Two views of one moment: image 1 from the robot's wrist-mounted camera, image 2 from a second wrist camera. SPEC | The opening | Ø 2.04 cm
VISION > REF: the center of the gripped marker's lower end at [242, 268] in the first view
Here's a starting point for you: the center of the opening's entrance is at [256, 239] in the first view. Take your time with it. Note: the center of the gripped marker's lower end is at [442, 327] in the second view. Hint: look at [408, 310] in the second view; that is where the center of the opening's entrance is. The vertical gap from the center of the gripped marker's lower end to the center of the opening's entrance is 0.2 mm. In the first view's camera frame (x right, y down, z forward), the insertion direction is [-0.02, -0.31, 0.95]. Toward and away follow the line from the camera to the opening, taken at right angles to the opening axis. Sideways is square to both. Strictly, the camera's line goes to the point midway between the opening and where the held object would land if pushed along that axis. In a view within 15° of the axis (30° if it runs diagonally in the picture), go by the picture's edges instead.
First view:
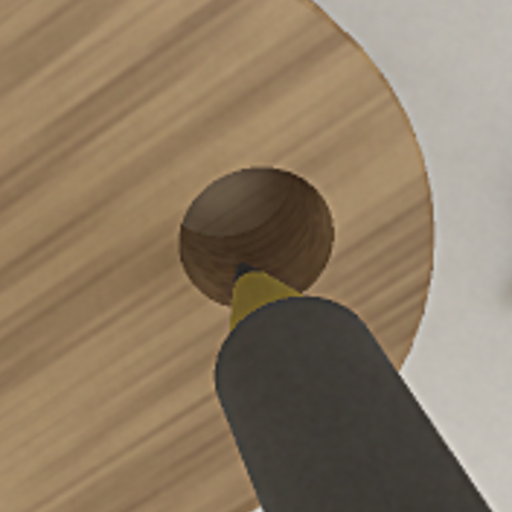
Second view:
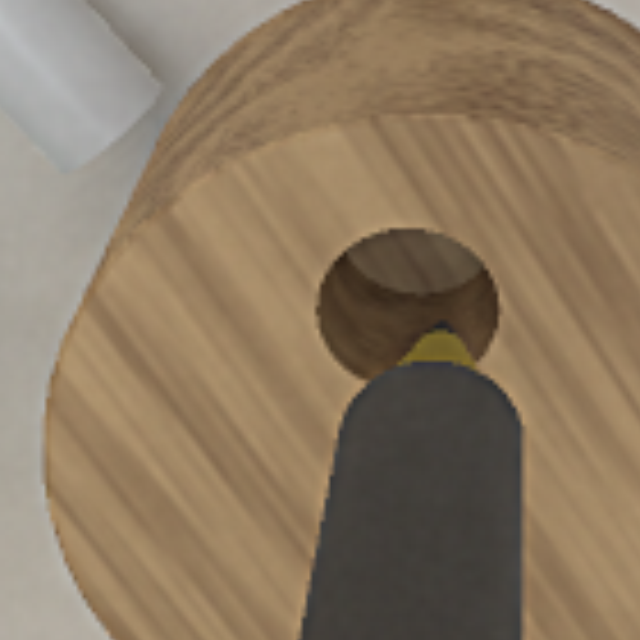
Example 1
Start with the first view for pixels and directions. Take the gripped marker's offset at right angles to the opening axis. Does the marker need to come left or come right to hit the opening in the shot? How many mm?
Right, 3.2 mm
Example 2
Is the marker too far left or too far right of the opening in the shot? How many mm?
Left, 3.2 mm
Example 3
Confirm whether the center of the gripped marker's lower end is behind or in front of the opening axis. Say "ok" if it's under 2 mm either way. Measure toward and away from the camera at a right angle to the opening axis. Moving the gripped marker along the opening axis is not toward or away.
Behind
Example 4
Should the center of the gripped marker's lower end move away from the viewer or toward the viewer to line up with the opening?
Toward
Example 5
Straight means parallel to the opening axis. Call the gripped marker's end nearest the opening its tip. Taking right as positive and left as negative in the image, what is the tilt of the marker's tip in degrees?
-2°
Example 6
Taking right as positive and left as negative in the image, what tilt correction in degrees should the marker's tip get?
2°
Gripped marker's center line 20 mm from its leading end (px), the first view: [282, 345]
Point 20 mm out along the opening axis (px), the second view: [395, 405]
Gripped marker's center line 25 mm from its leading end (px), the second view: [431, 441]
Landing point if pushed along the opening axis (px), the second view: [442, 326]
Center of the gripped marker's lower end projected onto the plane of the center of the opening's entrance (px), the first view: [242, 268]
